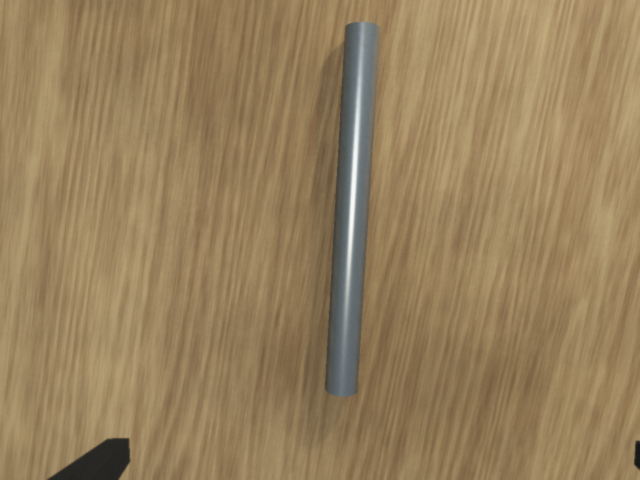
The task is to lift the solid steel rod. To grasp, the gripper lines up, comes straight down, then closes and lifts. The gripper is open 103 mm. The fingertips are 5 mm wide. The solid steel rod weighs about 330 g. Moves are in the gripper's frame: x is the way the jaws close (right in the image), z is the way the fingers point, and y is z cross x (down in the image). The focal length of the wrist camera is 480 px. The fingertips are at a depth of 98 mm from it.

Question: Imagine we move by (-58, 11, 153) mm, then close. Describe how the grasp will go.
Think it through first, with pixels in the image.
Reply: Open fingertips: (141, 314) and (336, 314)
Their height above the table: 4 mm
Way in: a finger hits the solid steel rod at (345, 325).
Answer: A finger hits the solid steel rod on the way in.

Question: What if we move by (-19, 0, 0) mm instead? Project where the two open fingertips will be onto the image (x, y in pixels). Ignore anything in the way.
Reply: (38, 448) and (538, 451)

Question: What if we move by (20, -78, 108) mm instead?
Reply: (277, 129) and (528, 126)

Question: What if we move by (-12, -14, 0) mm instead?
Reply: (70, 385) and (580, 386)
